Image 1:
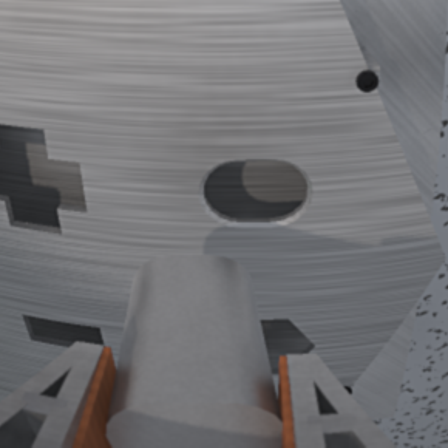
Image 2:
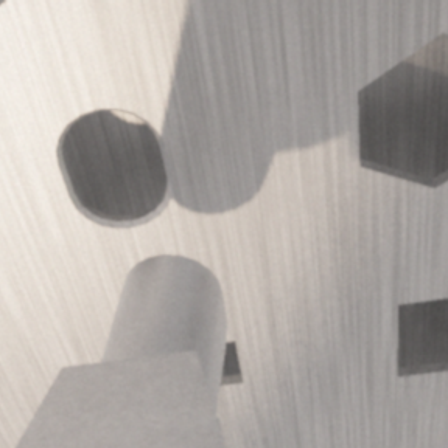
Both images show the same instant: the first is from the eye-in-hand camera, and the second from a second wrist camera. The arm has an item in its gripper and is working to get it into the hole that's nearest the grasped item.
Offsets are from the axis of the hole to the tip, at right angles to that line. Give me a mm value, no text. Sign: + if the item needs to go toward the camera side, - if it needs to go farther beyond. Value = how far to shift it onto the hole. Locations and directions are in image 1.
9
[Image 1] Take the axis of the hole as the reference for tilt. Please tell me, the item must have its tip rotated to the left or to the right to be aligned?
To the right.
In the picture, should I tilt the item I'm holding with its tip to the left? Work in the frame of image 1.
No
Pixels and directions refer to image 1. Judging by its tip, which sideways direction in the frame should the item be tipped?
Right
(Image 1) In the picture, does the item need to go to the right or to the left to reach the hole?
It needs to go to the right.
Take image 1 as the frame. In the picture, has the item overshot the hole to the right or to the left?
It has overshot to the left.
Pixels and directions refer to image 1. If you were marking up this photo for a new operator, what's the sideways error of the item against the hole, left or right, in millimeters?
Left, 11 mm
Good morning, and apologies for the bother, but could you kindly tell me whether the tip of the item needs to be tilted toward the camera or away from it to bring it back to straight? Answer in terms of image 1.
Toward
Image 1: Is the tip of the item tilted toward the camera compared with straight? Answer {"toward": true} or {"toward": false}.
{"toward": false}
